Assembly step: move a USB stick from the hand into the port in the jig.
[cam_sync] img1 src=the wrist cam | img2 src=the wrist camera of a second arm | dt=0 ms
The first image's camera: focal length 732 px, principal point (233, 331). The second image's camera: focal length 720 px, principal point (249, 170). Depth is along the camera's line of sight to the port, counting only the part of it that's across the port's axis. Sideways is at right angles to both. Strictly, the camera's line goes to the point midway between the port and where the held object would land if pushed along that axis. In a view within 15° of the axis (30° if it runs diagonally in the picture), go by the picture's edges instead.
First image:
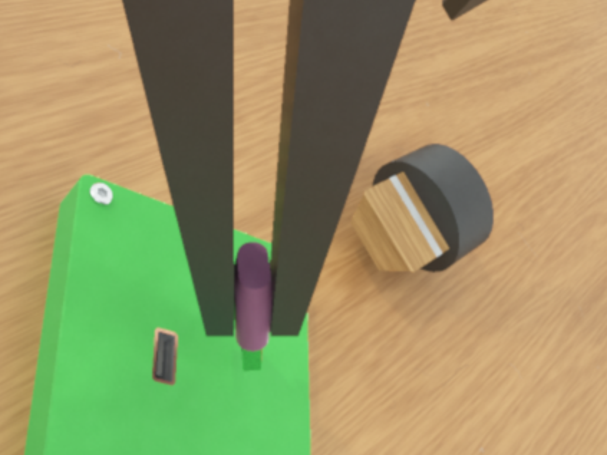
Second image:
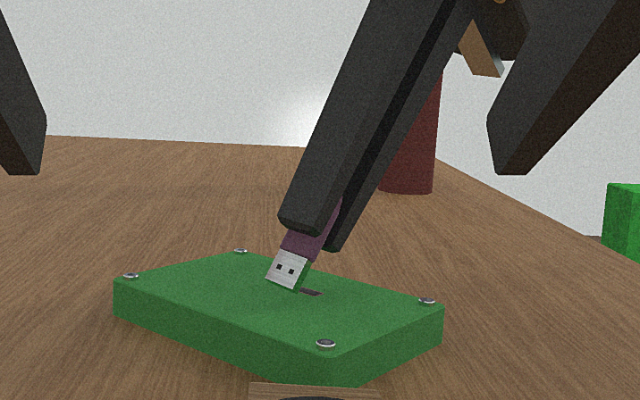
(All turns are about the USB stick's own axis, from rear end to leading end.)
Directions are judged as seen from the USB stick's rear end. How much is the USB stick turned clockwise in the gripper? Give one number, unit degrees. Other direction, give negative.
-4
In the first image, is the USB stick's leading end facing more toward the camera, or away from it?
away
